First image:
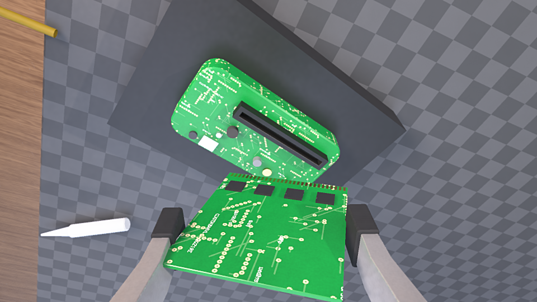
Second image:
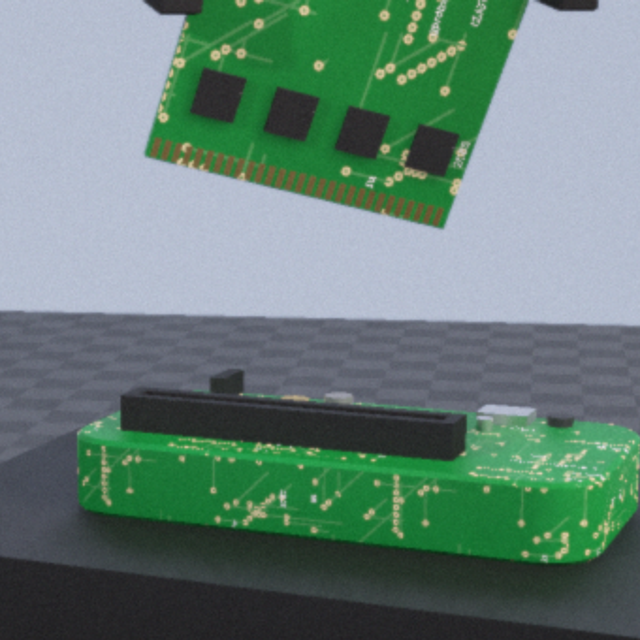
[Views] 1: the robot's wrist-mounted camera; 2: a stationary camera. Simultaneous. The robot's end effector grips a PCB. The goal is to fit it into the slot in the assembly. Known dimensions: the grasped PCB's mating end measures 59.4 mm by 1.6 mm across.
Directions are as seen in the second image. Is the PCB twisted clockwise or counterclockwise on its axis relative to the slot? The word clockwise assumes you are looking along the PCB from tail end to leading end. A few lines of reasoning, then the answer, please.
Across its leading end, its midline runs from (149, 157) to (437, 227)
Matched to the slot, that would run from (162, 135) to (438, 253)
So it's rolled about 37° counterclockwise
=> counterclockwise
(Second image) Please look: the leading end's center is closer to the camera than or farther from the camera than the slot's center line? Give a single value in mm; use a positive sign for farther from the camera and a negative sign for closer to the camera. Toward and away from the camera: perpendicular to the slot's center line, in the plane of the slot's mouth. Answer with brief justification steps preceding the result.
The second image: leading end at (297, 193), slot at (288, 404)
The first image: leading end at (286, 180), slot at (282, 140)
Let g be the gap along the axis, d the offset away from the second image's camera, and s the offset to the right in the second image
s ≈ 1.3 mm
In the second image it looks 38.7 mm out along the axis: 0.98 g + 0.21 d = 38.7
In the first image it looks 20.2 mm out along the axis: 0.56 g + 0.77 d - 0.31 s = 20.2
Solving: g = 40.0 mm, d = -2.3 mm
=> -2.3
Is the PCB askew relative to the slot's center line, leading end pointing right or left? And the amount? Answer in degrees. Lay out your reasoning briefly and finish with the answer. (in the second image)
Leading end at (297, 193)
30 mm back along its center line: (350, 35)
If it were straight, that would be at (297, 25)
The difference has a component of 52.1 px right
At about 5.62 px/mm, that's 52.1 / 5.62 = 9.3 mm
Its tail end leans asin(9.3 / 30) = 18° that way, so its leading end points left
=> left, 18°
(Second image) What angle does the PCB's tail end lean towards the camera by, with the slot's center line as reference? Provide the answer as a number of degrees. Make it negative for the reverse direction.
9
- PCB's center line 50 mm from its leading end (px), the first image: (260, 242)
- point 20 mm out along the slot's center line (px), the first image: (284, 160)
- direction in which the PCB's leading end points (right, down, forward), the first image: [0.25, -0.37, 0.89]
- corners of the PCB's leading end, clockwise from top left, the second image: (148, 155), (436, 225), (438, 228), (149, 158)
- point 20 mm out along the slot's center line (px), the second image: (289, 299)
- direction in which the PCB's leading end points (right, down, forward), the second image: [-0.29, 0.88, 0.38]
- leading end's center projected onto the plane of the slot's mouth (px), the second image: (295, 407)
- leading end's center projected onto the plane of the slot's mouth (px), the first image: (282, 136)
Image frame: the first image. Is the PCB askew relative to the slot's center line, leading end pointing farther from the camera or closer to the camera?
farther
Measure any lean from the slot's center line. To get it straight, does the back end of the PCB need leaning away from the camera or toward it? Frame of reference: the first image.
Away from the camera
